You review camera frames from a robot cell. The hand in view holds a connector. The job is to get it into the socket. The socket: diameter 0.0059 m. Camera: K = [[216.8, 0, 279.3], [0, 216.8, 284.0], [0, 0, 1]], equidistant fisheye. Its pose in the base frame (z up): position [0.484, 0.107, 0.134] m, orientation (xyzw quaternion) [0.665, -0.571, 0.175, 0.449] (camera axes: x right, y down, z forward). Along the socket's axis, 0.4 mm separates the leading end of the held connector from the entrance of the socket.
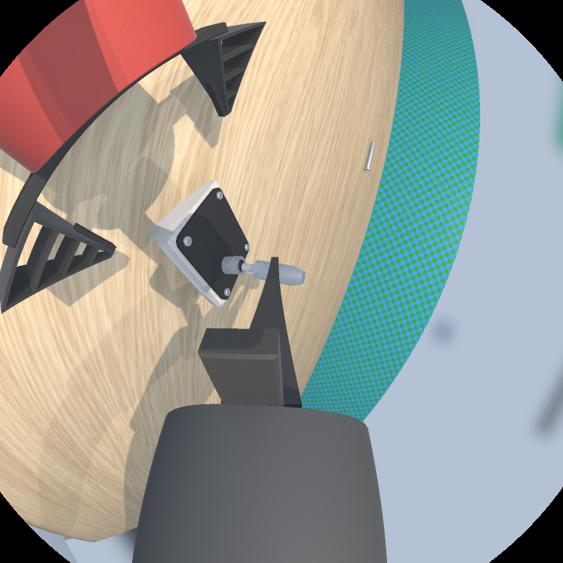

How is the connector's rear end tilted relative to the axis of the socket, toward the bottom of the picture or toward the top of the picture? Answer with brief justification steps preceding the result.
Leading end at (242, 266)
30 mm back along its center line: (283, 274)
If it were straight, that would be at (284, 267)
The difference has a component of 6.3 px toward the bottom of the picture
At about 1.62 px/mm, that's 6.3 / 1.62 = 3.9 mm
Its rear end leans asin(3.9 / 30) = 7° that way, so its leading end points toward the top of the picture
Final answer: Down
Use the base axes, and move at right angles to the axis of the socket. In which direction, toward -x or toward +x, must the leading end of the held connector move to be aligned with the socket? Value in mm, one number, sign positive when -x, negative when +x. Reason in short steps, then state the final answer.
Move toward the bottom of the picture ≈ -0.9 mm, along [-0.94, 0.01, 0.33]
Move away from the viewer ≈ -1.1 mm, along [-0.10, -0.96, -0.26]
x: -0.9 × -0.94 + -1.1 × -0.1 = 1.0 mm
Final answer: -1.0
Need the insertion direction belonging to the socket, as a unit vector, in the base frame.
[-0.31, 0.28, -0.91]
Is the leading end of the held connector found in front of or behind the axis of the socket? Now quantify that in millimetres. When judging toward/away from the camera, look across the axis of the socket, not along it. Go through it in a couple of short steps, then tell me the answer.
Leading end at (242, 266), socket at (241, 265)
Gap along the axis ≈ 0.4 mm
Pushed straight in, it lands at (242, 266)
Its miss has a component of 0.9 px away from the viewer
Scale that way ≈ 0.76 px/mm
Offset = 0.9 / 0.76 = 1.2 mm
Final answer: 1.2 mm behind
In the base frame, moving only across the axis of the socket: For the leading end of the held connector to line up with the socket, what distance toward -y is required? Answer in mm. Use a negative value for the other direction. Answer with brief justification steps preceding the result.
Move toward the bottom of the picture ≈ -0.9 mm, along [-0.94, 0.01, 0.33]
Move away from the viewer ≈ -1.1 mm, along [-0.10, -0.96, -0.26]
y: -0.9 × 0.01 + -1.1 × -0.96 = 1.0 mm
Final answer: -1.0
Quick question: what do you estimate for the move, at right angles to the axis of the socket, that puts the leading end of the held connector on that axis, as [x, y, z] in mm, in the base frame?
[0.9, 1.1, 0.0]
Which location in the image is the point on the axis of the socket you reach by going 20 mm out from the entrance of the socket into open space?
(268, 266)
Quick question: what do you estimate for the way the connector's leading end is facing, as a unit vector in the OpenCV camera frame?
[-0.91, -0.19, 0.37]
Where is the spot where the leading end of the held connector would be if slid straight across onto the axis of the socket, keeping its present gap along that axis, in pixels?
(241, 265)
